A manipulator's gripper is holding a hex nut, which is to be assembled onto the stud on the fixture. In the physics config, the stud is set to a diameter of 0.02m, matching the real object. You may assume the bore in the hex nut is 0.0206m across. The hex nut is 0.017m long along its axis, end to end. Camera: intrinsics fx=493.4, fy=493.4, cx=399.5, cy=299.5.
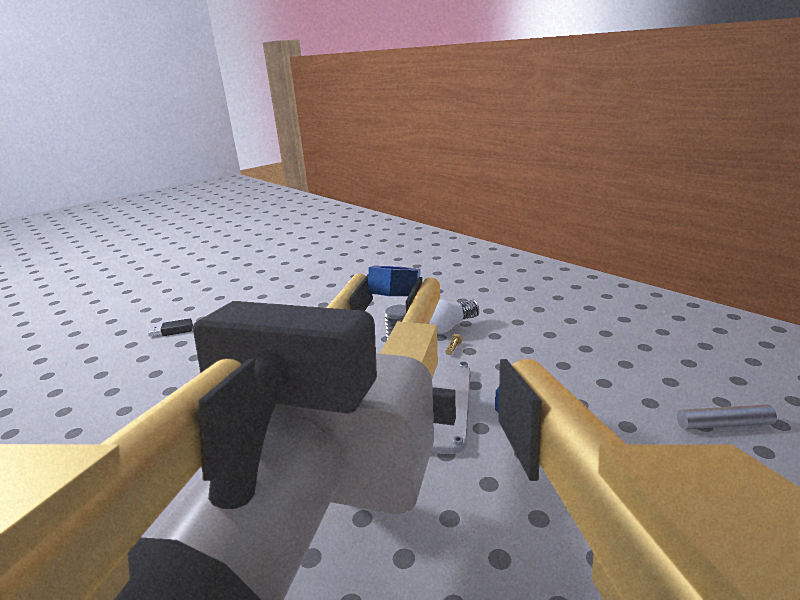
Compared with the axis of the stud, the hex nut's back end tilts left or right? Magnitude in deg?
right, 7°

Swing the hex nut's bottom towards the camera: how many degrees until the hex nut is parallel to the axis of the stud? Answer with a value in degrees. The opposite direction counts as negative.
-19

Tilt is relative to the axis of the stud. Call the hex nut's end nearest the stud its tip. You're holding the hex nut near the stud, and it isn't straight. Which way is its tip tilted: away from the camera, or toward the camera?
toward

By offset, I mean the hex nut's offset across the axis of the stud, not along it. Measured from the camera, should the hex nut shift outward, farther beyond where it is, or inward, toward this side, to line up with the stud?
Outward
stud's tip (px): [398, 310]
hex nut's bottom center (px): [393, 293]
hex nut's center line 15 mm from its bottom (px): [395, 270]
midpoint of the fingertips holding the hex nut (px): [395, 288]
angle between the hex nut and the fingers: 110°
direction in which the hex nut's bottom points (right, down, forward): [-0.06, 0.99, 0.13]
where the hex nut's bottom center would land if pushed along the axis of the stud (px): [395, 316]
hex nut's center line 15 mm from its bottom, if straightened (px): [392, 272]
